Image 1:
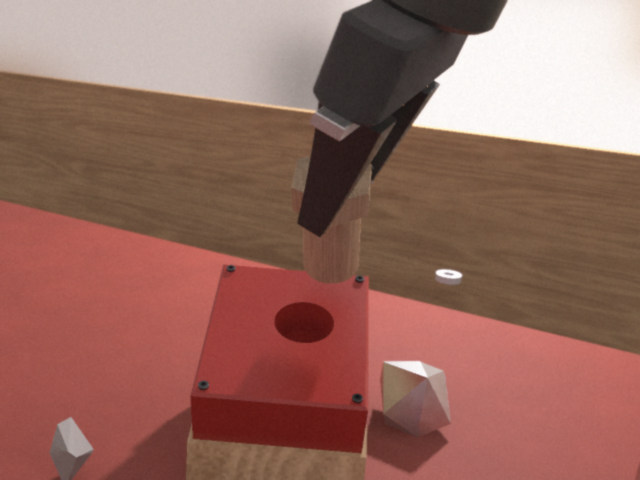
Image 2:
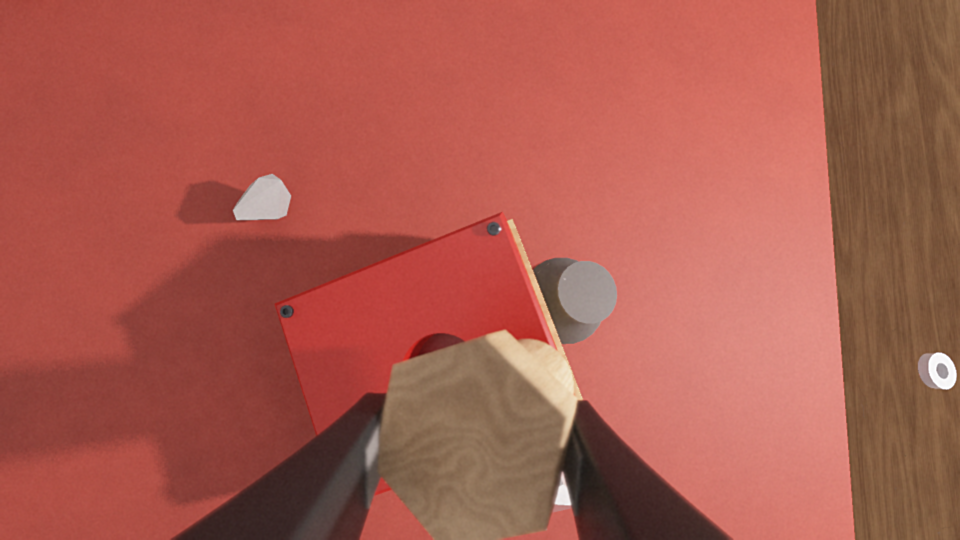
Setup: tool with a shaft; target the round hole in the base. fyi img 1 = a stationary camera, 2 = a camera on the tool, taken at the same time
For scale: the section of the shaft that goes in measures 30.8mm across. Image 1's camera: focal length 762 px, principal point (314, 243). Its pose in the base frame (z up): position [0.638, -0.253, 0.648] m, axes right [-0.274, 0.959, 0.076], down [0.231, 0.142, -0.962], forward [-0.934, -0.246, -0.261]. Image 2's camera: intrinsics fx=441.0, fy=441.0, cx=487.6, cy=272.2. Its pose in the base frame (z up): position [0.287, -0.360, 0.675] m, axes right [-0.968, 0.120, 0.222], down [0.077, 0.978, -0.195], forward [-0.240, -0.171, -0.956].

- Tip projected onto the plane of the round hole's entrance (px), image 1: (328, 285)
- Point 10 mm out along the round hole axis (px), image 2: (434, 379)
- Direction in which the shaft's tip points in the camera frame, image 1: [0.00, 0.70, 0.71]
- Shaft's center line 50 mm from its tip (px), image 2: (484, 424)
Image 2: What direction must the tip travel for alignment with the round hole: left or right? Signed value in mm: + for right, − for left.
-34
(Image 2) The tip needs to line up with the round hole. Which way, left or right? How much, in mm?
Left, 34 mm
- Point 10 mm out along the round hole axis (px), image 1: (305, 308)
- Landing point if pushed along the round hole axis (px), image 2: (529, 376)
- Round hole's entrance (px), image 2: (440, 375)
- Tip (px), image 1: (331, 263)
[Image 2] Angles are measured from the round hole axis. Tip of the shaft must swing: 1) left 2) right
1
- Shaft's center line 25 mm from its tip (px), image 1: (331, 231)
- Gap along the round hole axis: 16 mm
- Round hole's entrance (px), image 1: (304, 321)
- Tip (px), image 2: (527, 384)
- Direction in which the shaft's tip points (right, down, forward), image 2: [0.29, 0.06, 0.96]
